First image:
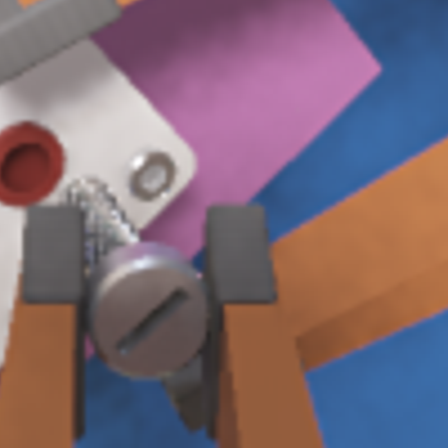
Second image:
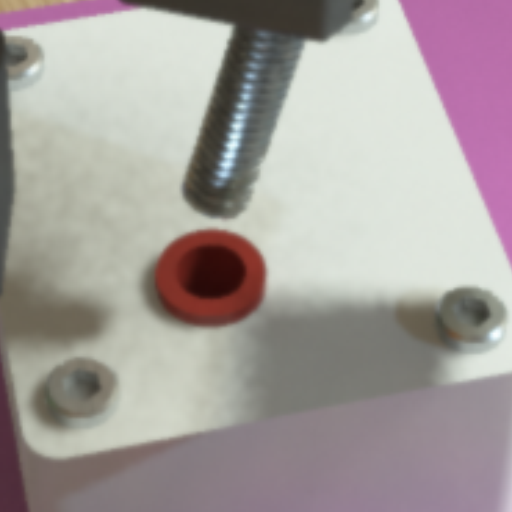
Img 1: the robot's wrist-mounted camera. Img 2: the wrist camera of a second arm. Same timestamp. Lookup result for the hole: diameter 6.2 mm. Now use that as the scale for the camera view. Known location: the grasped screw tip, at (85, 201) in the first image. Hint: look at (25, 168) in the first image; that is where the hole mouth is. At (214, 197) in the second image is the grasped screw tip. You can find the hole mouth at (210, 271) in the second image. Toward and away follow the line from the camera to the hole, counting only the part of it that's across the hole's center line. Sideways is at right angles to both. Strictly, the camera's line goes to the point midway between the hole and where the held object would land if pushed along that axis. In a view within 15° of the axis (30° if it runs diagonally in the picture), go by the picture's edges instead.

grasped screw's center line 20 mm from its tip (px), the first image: (120, 263)
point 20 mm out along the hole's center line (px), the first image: (99, 247)
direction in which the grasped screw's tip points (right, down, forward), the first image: [-0.17, -0.28, 0.94]
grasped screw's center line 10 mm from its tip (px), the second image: (245, 105)
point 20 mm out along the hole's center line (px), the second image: (207, 115)
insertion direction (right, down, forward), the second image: [0.01, 0.73, 0.68]
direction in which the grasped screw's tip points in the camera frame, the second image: [-0.25, 0.79, 0.55]
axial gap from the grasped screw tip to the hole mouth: 12.5 mm
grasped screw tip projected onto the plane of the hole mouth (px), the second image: (215, 291)
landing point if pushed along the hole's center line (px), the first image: (40, 154)
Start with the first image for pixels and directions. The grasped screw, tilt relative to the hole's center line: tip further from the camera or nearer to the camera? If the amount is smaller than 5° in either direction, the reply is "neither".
further
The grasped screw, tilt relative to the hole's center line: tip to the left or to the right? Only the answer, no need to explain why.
right
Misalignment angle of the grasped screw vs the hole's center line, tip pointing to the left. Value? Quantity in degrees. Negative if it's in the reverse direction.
-5
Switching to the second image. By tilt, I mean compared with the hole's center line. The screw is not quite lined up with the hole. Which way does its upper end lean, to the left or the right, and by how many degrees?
To the right, 15°
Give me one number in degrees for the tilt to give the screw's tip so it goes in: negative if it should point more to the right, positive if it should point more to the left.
-15°
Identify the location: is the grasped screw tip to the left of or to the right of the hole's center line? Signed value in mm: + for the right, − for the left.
0.4
